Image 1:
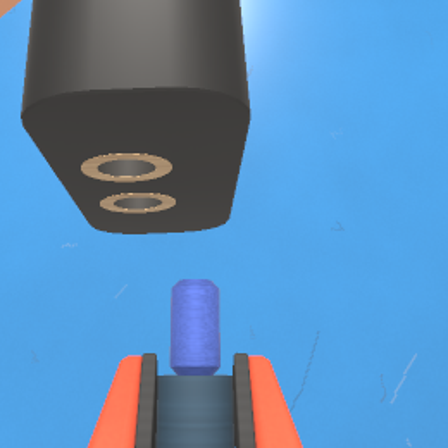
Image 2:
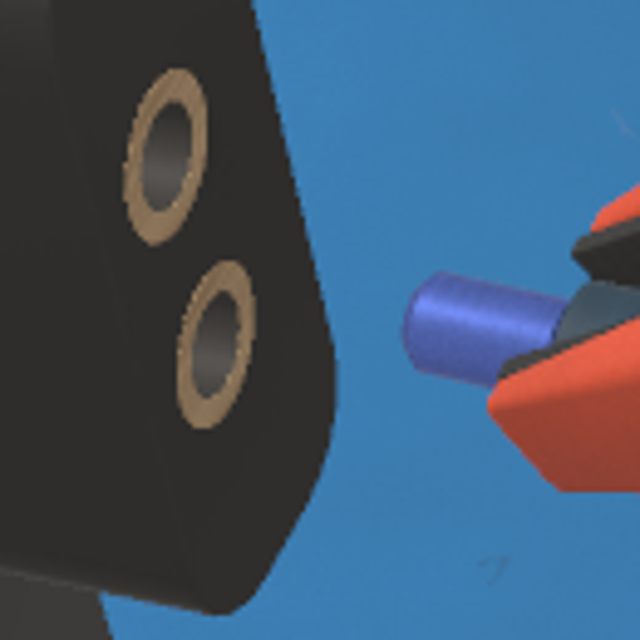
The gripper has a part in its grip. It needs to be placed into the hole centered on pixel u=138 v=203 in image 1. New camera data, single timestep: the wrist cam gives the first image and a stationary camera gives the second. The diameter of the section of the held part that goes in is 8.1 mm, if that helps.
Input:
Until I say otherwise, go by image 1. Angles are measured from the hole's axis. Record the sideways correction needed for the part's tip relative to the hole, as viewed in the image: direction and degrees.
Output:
Left, 2°
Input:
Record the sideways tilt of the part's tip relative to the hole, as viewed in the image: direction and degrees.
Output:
Right, 2°
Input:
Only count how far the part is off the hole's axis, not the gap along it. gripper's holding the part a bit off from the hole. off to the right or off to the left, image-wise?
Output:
to the right
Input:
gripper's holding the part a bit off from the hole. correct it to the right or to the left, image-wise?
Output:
to the left
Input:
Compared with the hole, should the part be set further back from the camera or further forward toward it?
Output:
Further forward
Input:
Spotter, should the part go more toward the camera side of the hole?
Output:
Yes
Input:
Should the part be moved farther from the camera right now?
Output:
No
